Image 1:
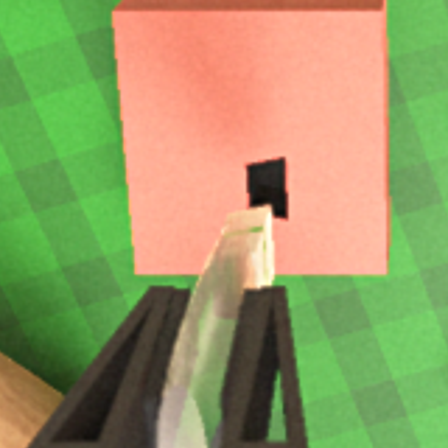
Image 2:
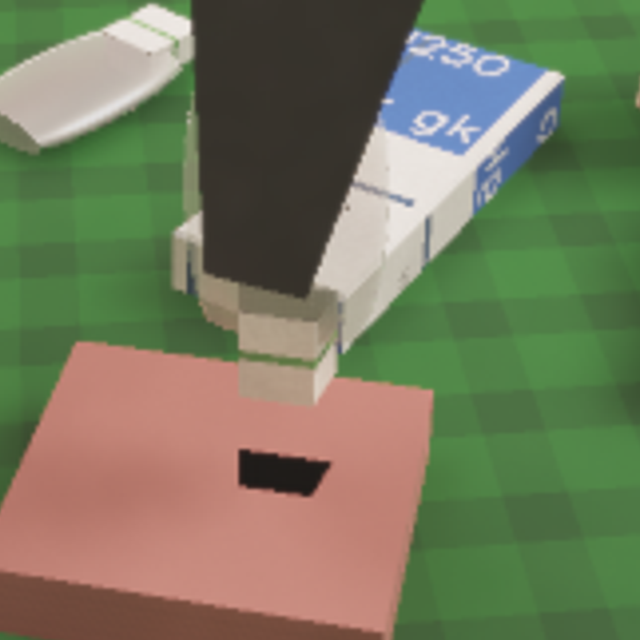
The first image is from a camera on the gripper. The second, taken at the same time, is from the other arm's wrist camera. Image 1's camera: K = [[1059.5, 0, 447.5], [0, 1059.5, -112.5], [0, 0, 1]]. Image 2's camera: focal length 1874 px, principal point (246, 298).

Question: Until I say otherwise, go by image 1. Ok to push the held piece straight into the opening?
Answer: Yes. It's lined up and straight, so slide it straight in.
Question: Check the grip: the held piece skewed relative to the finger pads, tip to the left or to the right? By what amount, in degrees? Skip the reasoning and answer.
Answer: 1° right
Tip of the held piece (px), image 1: (251, 237)
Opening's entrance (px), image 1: (267, 188)
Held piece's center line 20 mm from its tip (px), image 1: (217, 344)
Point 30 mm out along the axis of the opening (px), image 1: (220, 335)
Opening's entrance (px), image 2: (280, 473)
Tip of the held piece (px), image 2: (281, 385)
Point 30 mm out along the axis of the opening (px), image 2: (285, 231)
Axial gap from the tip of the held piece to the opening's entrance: 11.6 mm
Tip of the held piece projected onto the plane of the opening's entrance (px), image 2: (279, 473)
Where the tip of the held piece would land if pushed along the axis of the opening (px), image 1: (267, 188)
